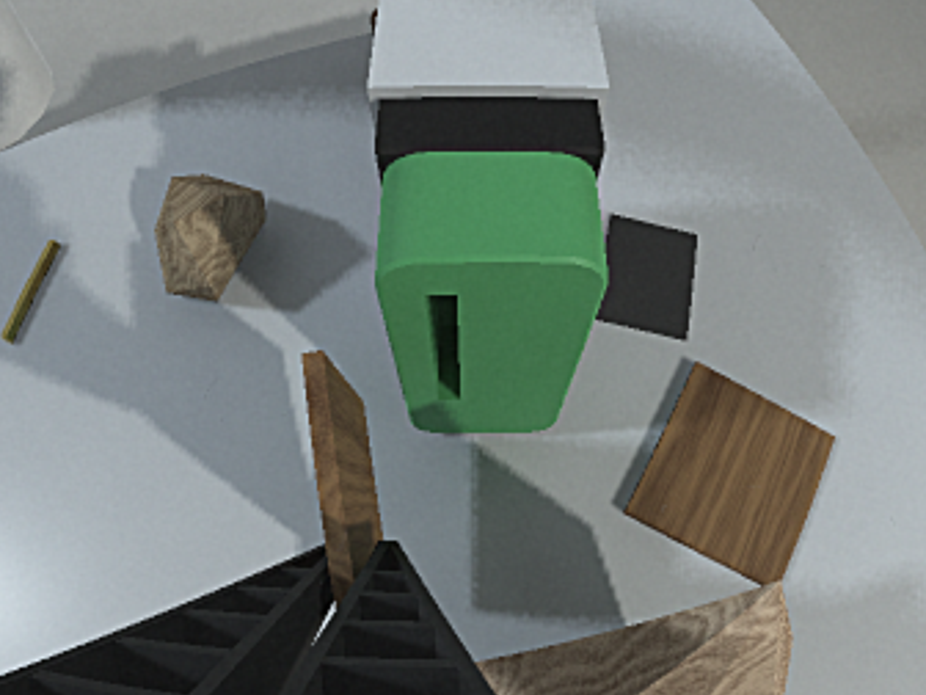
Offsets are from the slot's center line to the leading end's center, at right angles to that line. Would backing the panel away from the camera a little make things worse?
Yes
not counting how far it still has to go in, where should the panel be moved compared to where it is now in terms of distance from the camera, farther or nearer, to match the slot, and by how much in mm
nearer, 5.1 mm
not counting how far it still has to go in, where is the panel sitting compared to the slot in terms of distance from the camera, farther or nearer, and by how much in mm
farther, 5.1 mm
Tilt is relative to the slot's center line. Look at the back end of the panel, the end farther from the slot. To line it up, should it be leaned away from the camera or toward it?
Toward it
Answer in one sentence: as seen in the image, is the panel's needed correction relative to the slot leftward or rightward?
Its needed correction is rightward.
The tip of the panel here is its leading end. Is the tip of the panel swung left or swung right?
It's swung left.
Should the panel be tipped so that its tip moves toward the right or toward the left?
Its tip should move toward the right.
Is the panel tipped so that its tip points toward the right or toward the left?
Its tip points toward the left.
